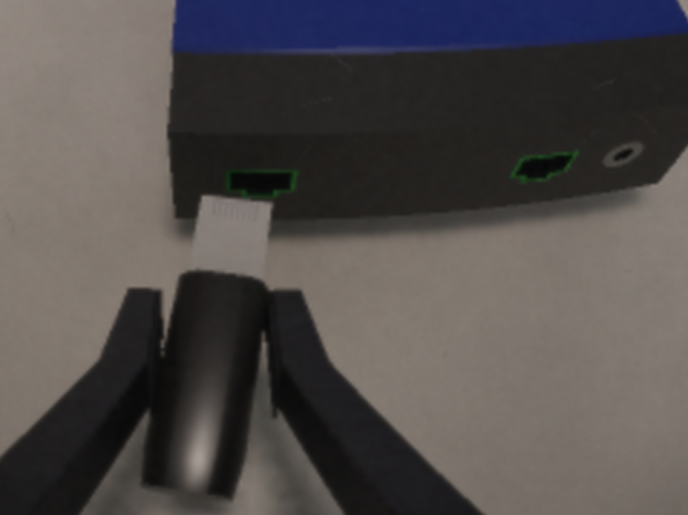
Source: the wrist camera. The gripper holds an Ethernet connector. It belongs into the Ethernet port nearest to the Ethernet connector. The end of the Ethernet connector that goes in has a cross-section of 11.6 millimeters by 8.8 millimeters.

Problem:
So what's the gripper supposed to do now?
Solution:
Swing the Ethernet connector's rear end 7 degrees right, pivoting on its tip. Shift the Ethernet connector 4.5 mm right and 15.4 mm away from the camera. Then slide it straight in.
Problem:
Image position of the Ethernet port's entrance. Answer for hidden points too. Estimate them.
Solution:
(261, 181)
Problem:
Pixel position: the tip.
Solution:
(236, 207)
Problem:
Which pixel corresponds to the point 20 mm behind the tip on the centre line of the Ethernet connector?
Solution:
(219, 313)
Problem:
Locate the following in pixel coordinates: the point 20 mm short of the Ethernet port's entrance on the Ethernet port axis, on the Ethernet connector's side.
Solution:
(262, 272)
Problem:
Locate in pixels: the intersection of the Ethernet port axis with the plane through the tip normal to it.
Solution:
(262, 243)
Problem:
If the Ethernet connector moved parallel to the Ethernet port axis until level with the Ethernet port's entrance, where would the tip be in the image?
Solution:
(237, 140)
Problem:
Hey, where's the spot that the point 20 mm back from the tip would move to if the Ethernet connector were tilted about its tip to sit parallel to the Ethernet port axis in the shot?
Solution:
(235, 315)
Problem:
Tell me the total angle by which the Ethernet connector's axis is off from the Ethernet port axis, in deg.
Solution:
7 degrees
